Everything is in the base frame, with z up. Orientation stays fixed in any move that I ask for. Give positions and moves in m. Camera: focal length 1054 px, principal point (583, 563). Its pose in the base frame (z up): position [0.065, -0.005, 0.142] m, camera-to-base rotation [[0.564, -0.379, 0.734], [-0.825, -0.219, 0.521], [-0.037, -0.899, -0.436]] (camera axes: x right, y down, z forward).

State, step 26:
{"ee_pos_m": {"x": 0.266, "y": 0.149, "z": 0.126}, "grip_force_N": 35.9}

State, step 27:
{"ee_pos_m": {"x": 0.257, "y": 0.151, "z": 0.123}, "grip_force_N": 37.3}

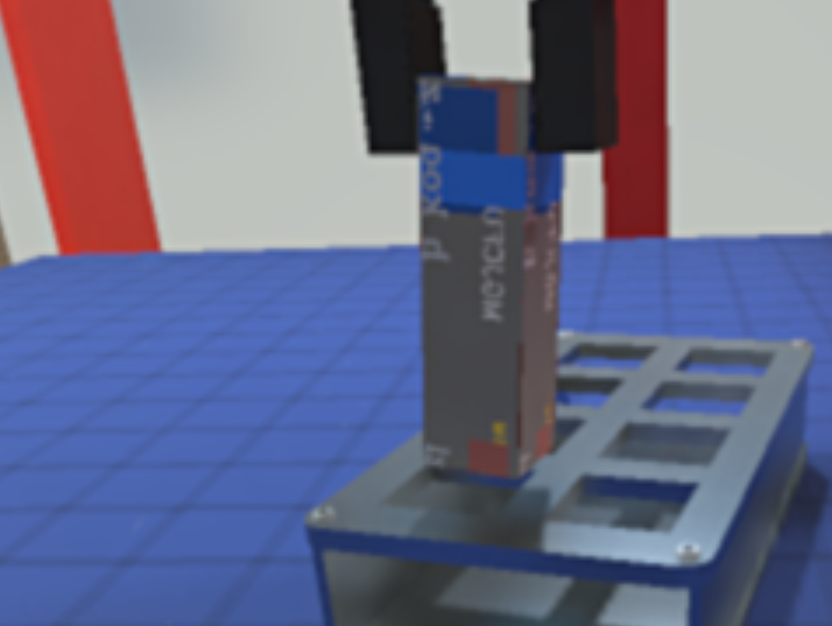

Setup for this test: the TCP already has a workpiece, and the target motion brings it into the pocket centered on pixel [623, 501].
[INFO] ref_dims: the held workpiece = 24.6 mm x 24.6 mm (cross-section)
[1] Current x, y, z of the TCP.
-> {"x": 0.257, "y": 0.151, "z": 0.123}
